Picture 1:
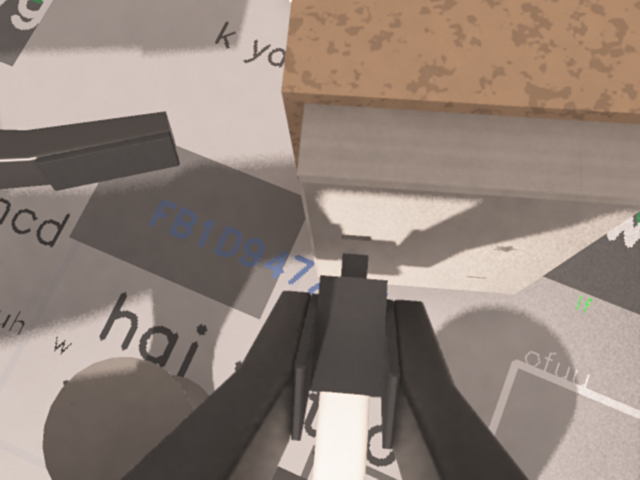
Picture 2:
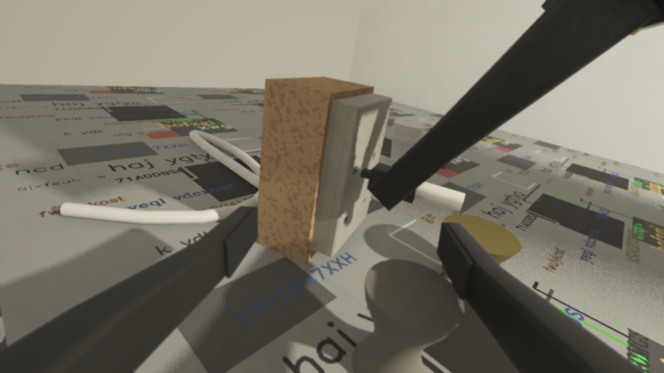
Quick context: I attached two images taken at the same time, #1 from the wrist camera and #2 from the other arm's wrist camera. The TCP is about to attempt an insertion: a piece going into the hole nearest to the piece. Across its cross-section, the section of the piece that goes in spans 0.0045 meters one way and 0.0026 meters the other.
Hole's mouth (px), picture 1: (356, 237)
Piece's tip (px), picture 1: (355, 255)
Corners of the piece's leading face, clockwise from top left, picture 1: (342, 253), (368, 254), (368, 258), (342, 256)
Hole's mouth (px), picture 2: (355, 170)
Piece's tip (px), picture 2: (362, 172)
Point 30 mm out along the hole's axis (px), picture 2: (426, 191)
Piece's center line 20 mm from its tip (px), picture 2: (409, 186)
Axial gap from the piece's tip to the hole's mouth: 3 mm
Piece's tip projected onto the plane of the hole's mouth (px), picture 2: (355, 170)
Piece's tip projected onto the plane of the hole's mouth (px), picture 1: (356, 237)
